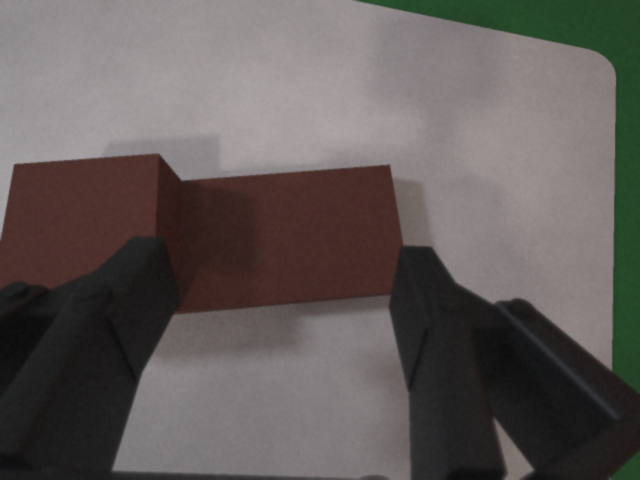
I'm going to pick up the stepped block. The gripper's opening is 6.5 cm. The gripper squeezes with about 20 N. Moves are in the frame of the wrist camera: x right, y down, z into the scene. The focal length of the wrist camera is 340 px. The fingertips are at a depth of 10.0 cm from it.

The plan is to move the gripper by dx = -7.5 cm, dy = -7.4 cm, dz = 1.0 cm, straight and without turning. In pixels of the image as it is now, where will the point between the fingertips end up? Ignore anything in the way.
[55, 44]

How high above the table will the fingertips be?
6.7 cm

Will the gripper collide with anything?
No.
